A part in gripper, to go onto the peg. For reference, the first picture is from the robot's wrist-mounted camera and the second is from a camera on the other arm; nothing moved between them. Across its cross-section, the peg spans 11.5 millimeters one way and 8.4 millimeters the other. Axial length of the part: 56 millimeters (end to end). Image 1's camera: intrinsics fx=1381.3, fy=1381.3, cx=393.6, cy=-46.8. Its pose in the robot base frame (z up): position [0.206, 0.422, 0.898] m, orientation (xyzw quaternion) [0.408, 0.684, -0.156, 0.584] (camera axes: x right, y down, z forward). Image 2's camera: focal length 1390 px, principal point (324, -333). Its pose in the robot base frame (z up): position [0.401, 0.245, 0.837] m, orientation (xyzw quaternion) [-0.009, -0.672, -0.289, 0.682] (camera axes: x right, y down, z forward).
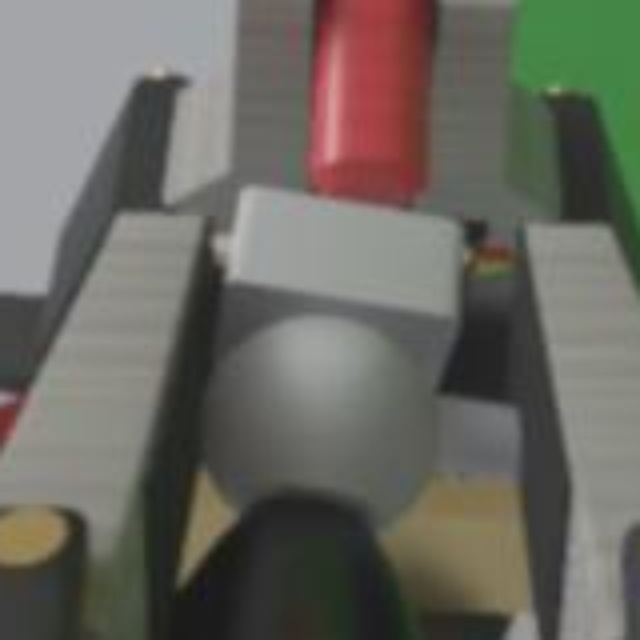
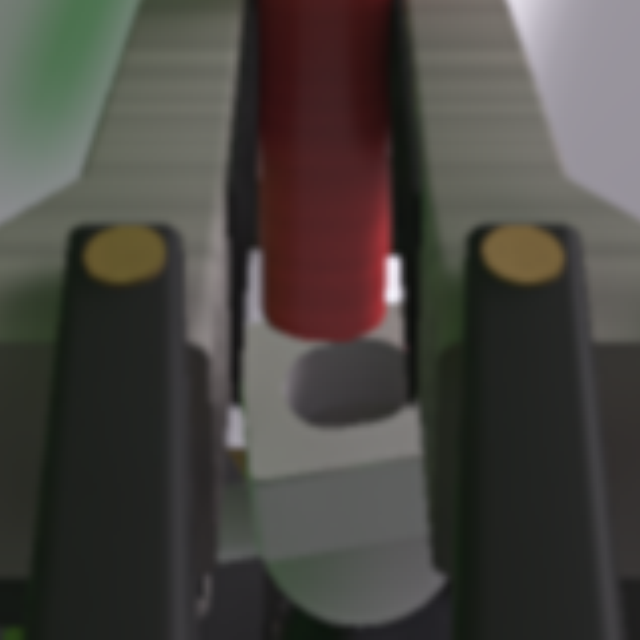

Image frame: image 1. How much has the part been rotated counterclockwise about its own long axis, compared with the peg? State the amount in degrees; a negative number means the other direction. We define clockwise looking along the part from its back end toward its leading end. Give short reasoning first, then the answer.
Across its leading end, its midline runs from (235, 237) to (448, 273)
Matched to the peg, that would run from (234, 246) to (450, 265)
So it's rolled about 8° clockwise
=> -8

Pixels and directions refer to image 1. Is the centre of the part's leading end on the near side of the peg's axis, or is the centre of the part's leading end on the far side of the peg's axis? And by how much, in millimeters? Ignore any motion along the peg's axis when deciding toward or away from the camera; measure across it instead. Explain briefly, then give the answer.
Leading end at (342, 255), peg at (370, 195)
Gap along the axis ≈ 6.2 mm
Pushed straight on, it lands at (344, 196)
Its miss has a component of 1.0 px to the far side
Scale that way ≈ 4.95 px/mm
Offset = 1.0 / 4.95 = 0.2 mm
=> far side, 0.2 mm

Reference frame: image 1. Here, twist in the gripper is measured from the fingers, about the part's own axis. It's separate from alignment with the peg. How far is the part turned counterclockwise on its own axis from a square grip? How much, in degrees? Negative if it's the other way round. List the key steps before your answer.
Across its leading end, its midline runs from (235, 237) to (448, 273)
Square in the fingers, that would run from (234, 246) to (450, 265)
So it's rolled about 8° clockwise
=> -8

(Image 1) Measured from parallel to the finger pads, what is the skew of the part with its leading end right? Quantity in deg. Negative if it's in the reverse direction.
4

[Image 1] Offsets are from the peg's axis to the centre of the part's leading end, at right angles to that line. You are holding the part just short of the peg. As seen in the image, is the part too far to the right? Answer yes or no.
No

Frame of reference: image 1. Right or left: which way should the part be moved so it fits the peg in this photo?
right

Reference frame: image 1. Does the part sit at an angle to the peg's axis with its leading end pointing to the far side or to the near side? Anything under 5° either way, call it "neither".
far side

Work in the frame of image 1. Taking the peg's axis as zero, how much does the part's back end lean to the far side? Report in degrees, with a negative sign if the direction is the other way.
-9

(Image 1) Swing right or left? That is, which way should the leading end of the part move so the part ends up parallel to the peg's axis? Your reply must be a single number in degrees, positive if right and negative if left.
-4

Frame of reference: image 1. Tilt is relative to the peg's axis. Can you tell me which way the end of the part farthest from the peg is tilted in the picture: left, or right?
Left

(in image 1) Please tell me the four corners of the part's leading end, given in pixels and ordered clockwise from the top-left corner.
(244, 182), (467, 221), (430, 322), (226, 287)

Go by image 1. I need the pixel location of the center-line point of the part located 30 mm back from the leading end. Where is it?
(300, 583)

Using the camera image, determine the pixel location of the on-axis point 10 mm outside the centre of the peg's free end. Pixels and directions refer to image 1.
(368, 294)

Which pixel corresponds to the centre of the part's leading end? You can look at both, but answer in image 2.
(350, 382)

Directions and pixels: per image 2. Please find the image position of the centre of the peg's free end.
(323, 322)

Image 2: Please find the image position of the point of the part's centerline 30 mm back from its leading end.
(369, 597)

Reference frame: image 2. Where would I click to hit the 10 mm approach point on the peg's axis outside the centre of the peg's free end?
(323, 415)

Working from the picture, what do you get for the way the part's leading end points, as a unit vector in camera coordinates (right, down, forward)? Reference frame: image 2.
[-0.07, -0.92, -0.39]

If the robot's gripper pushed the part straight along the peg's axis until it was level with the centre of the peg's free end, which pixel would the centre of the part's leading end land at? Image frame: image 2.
(350, 324)

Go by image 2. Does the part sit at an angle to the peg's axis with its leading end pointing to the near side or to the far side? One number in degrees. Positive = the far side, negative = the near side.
-9

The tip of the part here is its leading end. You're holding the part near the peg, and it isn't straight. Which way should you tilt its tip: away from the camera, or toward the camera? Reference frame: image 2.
away
